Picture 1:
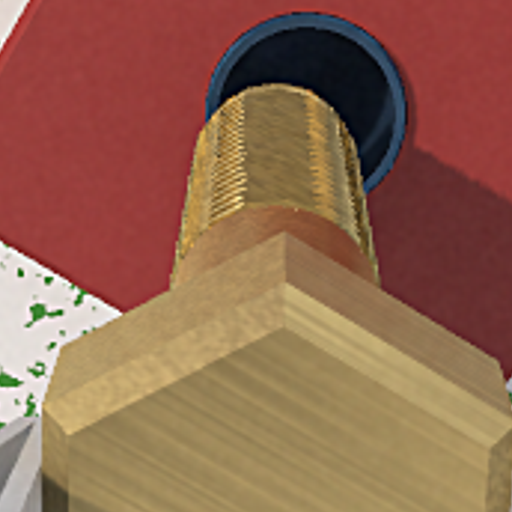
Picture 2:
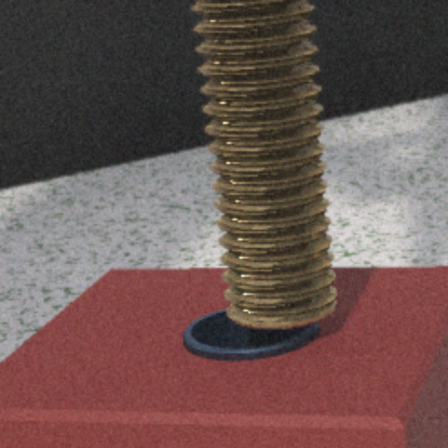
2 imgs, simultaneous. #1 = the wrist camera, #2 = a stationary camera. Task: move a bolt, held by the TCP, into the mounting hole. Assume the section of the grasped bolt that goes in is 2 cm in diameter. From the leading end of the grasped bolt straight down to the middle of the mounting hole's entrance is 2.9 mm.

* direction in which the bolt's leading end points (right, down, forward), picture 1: [0.00, -0.35, 0.94]
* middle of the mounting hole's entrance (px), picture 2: [250, 326]

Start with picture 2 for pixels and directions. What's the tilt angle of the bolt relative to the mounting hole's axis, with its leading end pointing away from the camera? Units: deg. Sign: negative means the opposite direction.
0
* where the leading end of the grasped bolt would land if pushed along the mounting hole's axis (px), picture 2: [284, 327]
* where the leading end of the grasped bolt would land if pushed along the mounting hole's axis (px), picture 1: [275, 159]
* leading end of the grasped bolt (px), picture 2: [282, 311]
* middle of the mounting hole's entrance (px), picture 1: [306, 117]
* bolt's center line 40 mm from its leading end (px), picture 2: [260, 80]

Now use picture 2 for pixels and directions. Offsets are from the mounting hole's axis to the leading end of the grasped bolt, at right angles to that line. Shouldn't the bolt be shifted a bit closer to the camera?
No
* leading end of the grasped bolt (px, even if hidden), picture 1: [275, 164]
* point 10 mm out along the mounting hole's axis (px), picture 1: [307, 134]
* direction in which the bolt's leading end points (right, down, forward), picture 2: [0.08, 0.91, 0.41]

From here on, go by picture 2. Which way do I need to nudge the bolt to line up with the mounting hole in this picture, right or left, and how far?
Left, 5.9 mm

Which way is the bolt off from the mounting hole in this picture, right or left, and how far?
Right, 5.9 mm
